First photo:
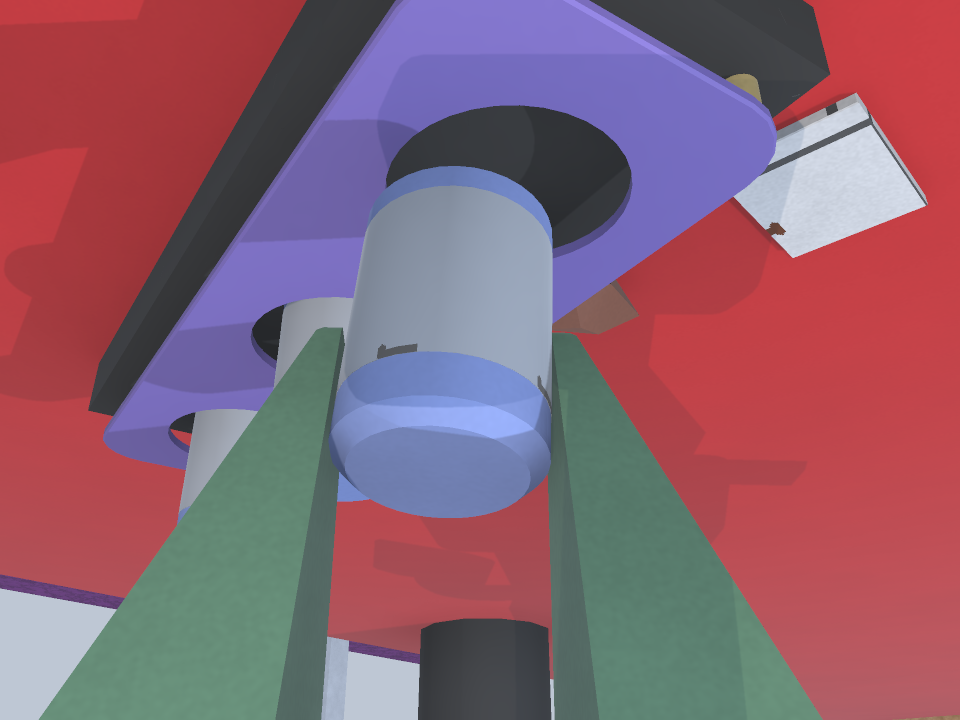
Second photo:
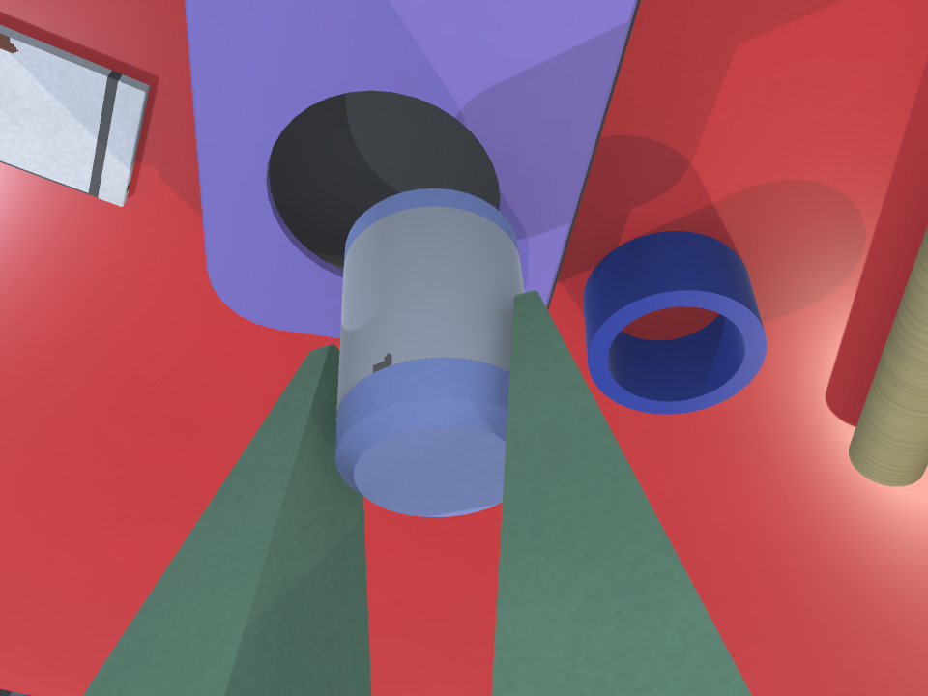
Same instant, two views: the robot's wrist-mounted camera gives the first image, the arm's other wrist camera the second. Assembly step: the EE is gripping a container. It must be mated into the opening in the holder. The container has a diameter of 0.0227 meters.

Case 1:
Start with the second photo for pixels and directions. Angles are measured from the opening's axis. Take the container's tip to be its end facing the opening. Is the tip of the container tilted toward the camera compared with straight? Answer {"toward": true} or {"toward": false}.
{"toward": true}
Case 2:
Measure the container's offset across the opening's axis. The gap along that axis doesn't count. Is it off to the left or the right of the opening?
right
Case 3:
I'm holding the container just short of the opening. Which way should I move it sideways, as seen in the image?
Left.
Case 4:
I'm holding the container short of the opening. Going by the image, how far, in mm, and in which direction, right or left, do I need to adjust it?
7 mm, left
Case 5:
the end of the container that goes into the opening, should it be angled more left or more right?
right
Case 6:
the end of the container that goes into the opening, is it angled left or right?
left
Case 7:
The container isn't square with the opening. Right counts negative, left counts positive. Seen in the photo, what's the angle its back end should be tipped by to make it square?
7°
